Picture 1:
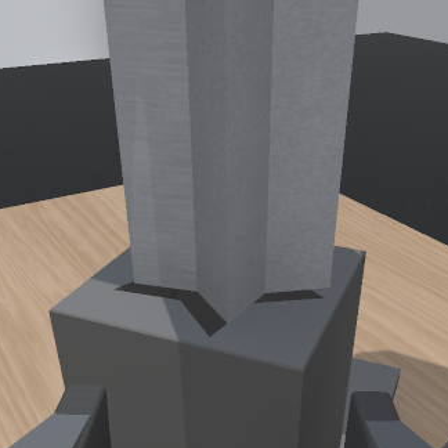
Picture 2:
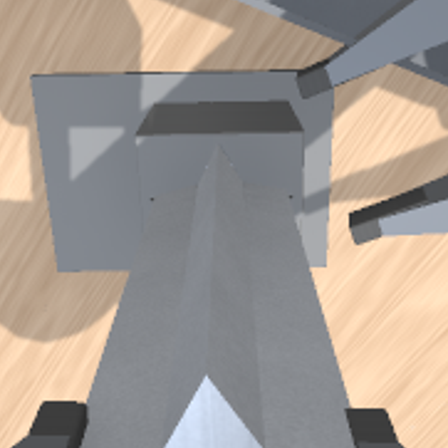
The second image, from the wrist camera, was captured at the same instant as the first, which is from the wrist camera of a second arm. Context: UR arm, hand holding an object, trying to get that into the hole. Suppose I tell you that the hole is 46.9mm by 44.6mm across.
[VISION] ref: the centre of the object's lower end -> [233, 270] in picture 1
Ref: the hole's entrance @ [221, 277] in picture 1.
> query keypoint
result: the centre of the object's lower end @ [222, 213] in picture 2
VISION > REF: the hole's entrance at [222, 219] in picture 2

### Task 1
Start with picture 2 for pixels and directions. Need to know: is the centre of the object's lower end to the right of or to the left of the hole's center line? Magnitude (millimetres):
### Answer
0 mm
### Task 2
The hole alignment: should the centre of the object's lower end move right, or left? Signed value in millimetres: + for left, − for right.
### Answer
0
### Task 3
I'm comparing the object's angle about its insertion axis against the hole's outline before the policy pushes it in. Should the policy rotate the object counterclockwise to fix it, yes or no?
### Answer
No.
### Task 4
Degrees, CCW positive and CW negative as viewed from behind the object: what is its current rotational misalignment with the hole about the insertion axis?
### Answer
2°
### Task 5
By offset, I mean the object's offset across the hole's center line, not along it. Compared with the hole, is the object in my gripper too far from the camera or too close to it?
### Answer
It's too close to the camera.
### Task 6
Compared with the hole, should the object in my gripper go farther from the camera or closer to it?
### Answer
It should go farther from the camera.
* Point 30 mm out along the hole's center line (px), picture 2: [221, 249]
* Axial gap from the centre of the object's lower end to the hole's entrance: 2 mm
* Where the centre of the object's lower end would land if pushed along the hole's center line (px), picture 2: [222, 211]
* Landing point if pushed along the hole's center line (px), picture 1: [233, 279]
